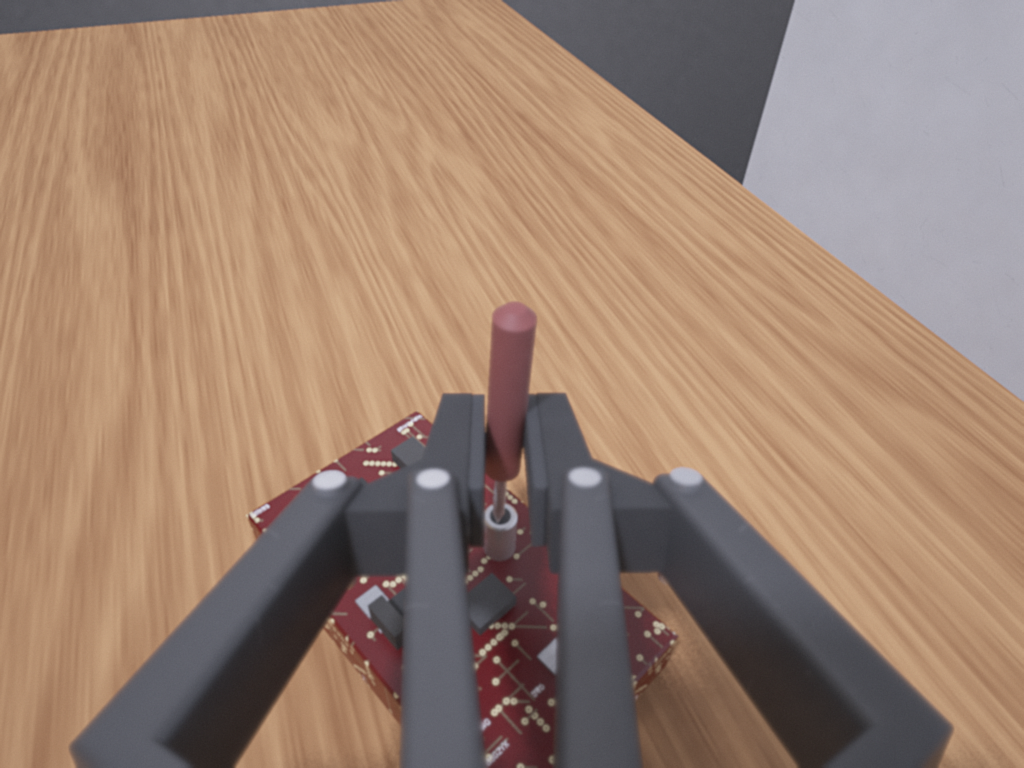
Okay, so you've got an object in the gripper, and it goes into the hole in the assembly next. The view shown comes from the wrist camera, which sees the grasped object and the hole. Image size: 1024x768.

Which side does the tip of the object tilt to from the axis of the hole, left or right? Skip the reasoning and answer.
left
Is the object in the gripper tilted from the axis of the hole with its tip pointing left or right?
left
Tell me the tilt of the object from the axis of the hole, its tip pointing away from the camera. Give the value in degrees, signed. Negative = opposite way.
-1
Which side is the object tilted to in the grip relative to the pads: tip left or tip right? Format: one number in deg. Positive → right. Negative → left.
-3
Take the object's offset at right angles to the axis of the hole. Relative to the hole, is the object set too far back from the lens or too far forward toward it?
Too far forward toward the lens, 3 mm.
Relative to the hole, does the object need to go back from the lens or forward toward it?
Back from the lens, 3 mm.
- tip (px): (497, 522)
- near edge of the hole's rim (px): (500, 524)
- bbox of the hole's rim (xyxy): [489, 506, 511, 524]
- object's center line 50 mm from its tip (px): (512, 347)
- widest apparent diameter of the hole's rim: 22 px
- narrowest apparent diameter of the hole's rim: 18 px
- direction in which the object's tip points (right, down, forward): [-0.06, 0.73, 0.68]
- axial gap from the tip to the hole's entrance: 1 mm
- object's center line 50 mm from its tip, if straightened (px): (501, 351)
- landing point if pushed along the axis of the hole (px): (497, 525)
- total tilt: 2 degrees
